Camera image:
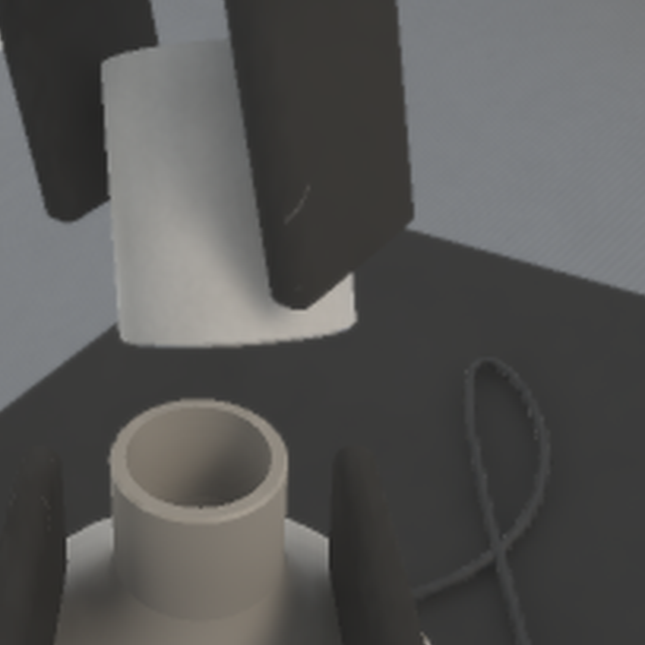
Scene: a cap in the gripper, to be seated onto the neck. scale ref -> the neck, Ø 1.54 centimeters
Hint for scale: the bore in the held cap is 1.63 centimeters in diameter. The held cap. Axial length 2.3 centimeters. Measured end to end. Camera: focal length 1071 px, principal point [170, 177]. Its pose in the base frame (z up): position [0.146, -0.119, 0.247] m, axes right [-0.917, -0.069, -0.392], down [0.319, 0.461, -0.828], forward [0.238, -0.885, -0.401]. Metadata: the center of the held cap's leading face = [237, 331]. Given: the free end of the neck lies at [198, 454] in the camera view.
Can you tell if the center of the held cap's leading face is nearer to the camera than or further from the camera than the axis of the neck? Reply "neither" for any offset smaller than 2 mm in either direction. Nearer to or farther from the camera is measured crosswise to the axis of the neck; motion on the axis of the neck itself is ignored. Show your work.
Leading end at [237, 331], neck at [198, 454]
Gap along the axis ≈ 10.9 mm
Pushed straight on, it lands at [235, 431]
Its miss has a component of 23.5 px further from the camera
Scale that way ≈ 7.77 px/mm
Offset = 23.5 / 7.77 = 3.0 mm
=> further
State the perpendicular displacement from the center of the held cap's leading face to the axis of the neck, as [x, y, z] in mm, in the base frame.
[2.9, 3.1, 1.2]
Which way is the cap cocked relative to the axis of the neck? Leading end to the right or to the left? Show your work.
Leading end at [237, 331]
20 mm back along its center line: [219, 95]
If it were straight, that would be at [241, 114]
The difference has a component of 20.9 px to the left
At about 12.49 px/mm, that's 20.9 / 12.49 = 1.7 mm
Its back end leans asin(1.7 / 20) = 5° that way, so its leading end points to the right
=> right
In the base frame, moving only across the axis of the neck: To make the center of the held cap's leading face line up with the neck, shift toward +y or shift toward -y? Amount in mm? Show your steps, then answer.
Move to the right ≈ -3.2 mm, along [-0.92, -0.02, -0.38]
Move further from the camera ≈ -3.0 mm, along [0.02, -1.00, 0.01]
y: -3.2 × -0.02 + -3.0 × -1.0 = 3.1 mm
=> +y, 3.1 mm
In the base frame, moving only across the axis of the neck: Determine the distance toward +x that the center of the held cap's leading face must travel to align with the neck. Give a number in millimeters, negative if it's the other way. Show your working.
Move to the right ≈ -3.2 mm, along [-0.92, -0.02, -0.38]
Move further from the camera ≈ -3.0 mm, along [0.02, -1.00, 0.01]
x: -3.2 × -0.92 + -3.0 × 0.02 = 2.9 mm
=> 2.9
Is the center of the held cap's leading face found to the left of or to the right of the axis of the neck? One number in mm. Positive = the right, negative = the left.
3.2
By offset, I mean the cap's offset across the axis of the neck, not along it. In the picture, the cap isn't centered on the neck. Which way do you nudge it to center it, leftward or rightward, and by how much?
Leftward, 3.2 mm
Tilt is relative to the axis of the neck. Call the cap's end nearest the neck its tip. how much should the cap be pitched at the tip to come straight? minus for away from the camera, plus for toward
-29°
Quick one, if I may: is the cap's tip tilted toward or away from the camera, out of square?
Toward
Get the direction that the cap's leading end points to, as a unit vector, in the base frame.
[0.24, 0.49, -0.84]
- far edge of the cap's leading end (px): [240, 319]
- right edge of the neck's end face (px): [287, 456]
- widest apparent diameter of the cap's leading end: 235 px
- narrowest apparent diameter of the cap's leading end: 27 px
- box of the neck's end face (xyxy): [110, 397, 287, 520]
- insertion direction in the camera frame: [0.01, 0.89, 0.46]
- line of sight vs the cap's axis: 84°
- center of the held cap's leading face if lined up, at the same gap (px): [198, 352]
